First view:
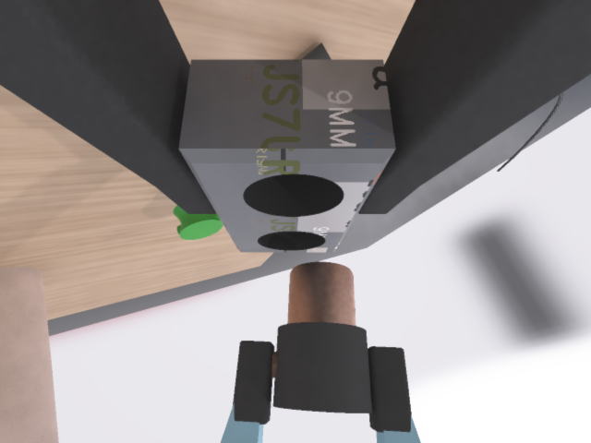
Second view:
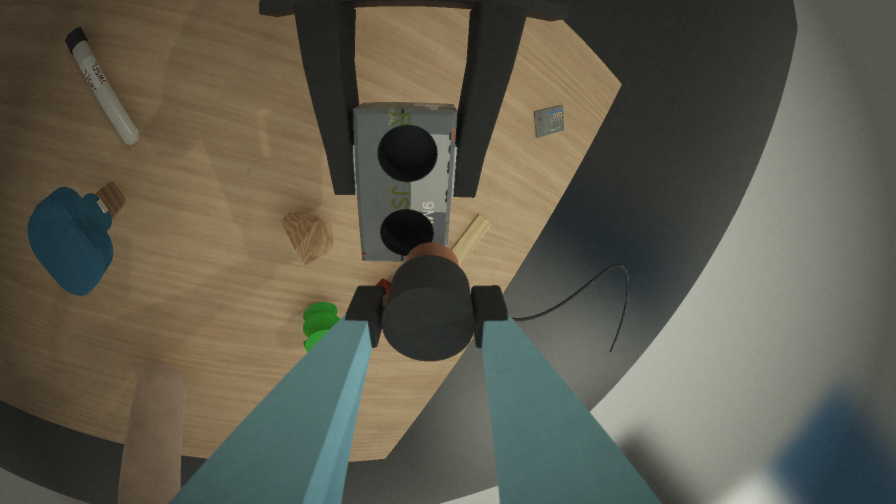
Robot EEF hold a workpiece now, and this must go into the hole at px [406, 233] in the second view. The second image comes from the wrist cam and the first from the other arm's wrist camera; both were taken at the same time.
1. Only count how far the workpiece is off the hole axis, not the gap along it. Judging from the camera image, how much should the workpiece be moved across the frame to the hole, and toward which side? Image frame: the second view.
11 mm toward the left
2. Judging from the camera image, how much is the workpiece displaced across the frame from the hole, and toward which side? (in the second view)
11 mm toward the right
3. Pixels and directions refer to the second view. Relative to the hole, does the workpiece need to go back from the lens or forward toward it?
Forward toward the lens, 10 mm.
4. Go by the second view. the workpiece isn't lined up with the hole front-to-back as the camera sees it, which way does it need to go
forward, toward the camera
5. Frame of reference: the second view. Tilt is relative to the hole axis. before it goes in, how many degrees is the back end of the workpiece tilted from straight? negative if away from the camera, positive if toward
+9°
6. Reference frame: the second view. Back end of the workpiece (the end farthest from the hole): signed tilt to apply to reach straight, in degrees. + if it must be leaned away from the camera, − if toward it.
9°
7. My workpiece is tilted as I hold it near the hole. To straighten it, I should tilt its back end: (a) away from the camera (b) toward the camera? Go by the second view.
a
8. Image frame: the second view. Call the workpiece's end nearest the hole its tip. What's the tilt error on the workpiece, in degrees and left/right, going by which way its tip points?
3° right
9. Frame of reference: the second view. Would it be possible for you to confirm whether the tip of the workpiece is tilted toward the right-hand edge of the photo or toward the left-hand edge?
It is tilted toward the right-hand edge.
